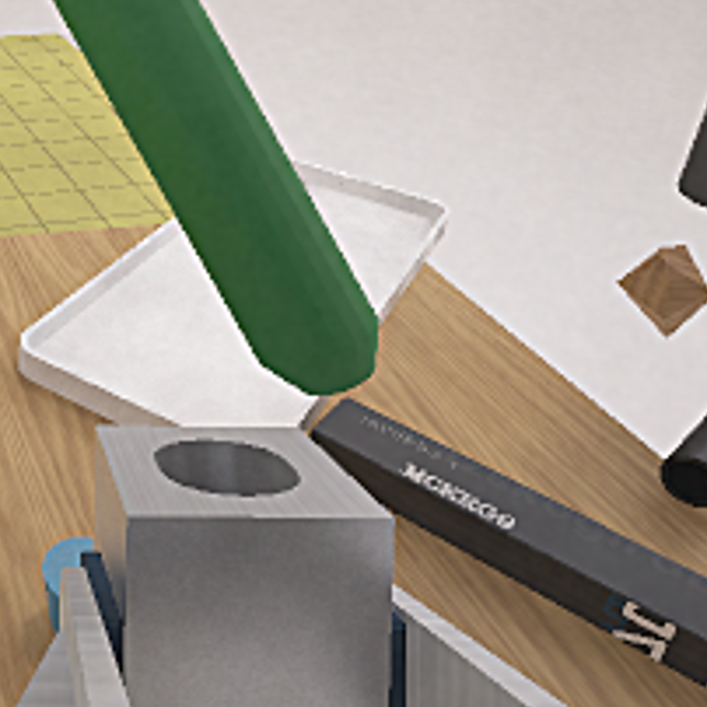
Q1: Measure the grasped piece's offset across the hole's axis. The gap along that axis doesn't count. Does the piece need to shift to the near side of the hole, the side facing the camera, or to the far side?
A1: far
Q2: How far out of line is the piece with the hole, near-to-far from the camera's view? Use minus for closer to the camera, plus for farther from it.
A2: -11 mm
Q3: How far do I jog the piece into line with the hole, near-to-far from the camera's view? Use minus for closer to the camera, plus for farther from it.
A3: +11 mm
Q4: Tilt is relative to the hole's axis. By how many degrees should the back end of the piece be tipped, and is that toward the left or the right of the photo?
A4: 29.3°, toward the right.
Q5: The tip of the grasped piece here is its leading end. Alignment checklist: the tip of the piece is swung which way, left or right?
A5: right
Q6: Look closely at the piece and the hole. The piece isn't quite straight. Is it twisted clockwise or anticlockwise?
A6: anticlockwise
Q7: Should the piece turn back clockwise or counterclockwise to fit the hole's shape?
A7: clockwise
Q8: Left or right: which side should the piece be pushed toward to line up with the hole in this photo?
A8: left
